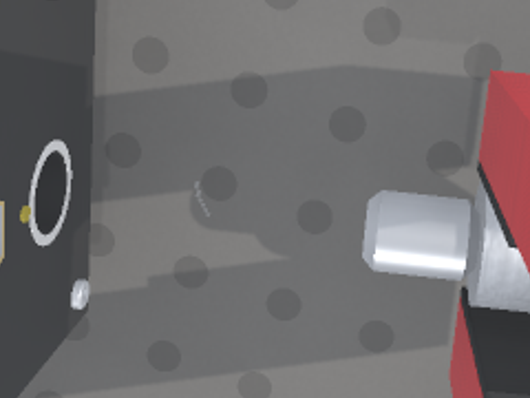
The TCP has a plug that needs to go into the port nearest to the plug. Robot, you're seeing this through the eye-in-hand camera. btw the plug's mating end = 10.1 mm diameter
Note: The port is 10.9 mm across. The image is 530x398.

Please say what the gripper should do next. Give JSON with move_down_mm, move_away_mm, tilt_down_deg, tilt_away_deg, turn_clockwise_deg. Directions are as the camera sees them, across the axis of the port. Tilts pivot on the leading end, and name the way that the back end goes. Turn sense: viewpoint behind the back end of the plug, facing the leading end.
{"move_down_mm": -0.1, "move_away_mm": 0.2, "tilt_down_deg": 0, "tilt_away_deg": 0, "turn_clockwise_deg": 0}

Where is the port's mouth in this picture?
(51, 192)

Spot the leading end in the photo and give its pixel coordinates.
(365, 228)

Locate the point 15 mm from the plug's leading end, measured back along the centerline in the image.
(484, 242)

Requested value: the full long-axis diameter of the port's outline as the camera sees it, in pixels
85 px

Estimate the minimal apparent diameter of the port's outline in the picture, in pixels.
31 px

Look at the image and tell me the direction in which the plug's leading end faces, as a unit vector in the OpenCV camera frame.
[-0.99, -0.11, 0.04]

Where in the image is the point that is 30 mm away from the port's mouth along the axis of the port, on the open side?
(283, 218)

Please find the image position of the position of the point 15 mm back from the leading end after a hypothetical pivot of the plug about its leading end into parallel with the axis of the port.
(484, 242)

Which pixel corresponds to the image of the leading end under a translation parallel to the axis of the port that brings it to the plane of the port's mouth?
(50, 193)
